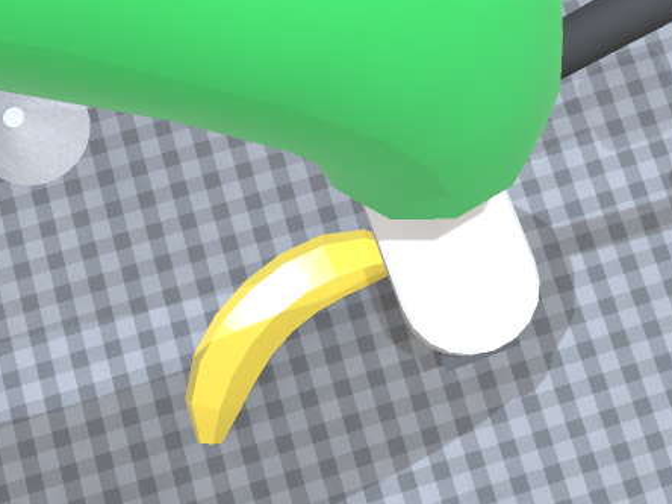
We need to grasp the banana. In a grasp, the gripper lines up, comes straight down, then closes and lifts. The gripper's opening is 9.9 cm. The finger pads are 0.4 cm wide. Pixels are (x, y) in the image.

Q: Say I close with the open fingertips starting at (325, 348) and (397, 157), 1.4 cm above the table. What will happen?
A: It slips out of the fingers as they lift.
